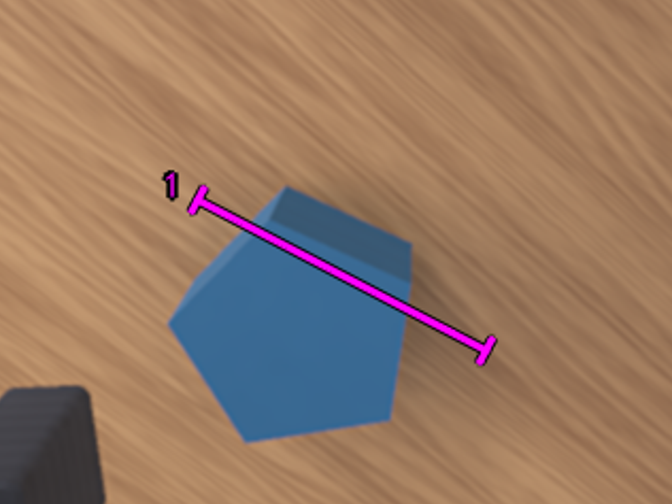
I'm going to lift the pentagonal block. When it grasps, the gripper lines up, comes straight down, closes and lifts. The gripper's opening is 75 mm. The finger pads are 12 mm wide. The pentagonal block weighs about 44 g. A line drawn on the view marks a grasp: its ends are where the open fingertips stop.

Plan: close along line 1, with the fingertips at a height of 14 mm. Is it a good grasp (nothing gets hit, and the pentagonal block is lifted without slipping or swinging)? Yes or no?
Yes
